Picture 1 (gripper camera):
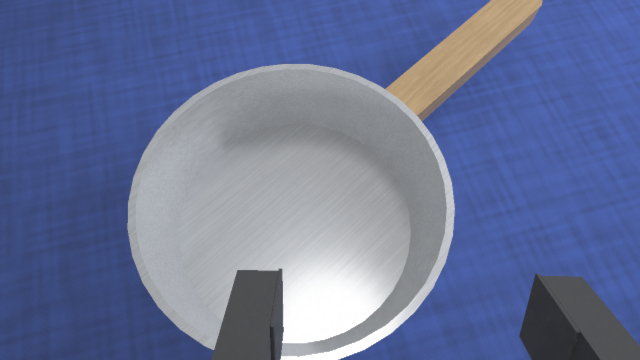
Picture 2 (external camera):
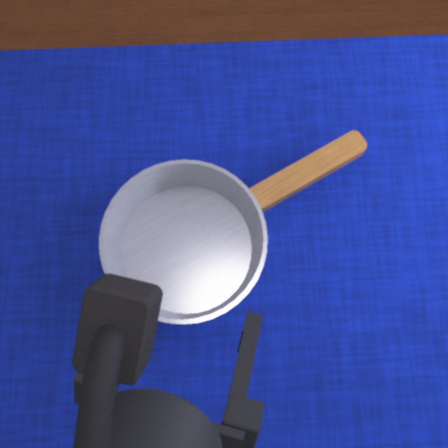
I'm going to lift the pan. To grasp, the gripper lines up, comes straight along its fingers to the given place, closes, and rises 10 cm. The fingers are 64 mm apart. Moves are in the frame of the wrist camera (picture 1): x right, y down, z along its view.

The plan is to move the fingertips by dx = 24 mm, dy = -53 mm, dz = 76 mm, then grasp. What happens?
The fingers miss it, and close on air.
